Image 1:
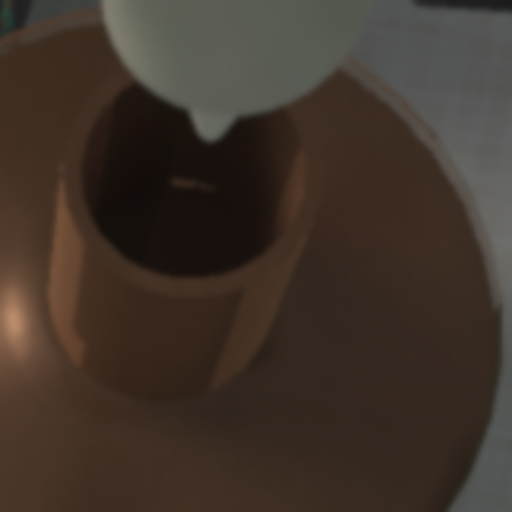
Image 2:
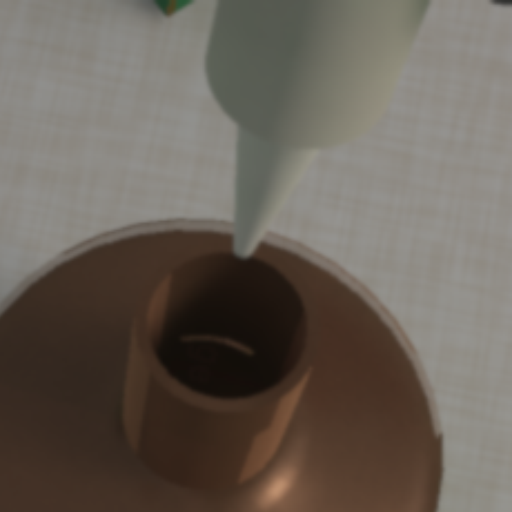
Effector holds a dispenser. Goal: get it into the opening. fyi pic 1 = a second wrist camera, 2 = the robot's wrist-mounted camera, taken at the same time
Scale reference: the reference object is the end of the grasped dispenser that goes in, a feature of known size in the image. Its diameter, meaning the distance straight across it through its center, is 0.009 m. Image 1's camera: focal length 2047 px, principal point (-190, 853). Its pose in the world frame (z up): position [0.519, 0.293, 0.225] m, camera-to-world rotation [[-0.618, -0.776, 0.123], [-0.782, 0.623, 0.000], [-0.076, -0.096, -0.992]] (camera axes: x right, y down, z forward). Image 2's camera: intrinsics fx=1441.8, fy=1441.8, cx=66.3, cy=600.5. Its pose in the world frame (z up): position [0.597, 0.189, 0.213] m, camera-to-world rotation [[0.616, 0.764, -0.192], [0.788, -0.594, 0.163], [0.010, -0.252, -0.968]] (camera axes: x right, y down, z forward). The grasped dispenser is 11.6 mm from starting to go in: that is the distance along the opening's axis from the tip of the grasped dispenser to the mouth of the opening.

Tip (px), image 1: (211, 126)
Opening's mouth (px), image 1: (192, 171)
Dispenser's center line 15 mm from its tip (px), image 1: (226, 40)
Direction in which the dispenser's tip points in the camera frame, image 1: [0.14, -0.01, 0.99]
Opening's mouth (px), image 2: (227, 324)
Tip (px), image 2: (242, 248)
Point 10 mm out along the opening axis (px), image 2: (240, 277)
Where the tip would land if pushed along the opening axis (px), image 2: (227, 305)
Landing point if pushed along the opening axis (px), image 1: (192, 199)
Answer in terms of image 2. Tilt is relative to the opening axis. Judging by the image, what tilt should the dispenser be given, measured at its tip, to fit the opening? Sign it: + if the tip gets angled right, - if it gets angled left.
2°
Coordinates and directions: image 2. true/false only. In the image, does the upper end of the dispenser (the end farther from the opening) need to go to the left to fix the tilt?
true
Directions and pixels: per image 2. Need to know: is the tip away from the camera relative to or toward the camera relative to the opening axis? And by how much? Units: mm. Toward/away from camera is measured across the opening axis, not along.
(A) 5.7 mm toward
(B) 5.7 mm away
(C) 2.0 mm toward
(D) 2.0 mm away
D
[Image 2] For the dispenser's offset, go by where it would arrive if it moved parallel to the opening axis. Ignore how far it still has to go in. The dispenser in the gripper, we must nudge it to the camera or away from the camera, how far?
To the camera, 2.0 mm.
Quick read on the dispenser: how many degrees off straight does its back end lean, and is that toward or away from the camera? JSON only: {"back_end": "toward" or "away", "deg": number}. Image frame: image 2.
{"back_end": "away", "deg": 7}
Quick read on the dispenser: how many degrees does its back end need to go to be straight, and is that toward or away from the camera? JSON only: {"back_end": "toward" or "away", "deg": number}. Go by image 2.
{"back_end": "toward", "deg": 7}
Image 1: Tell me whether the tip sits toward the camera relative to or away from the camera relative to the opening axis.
Toward
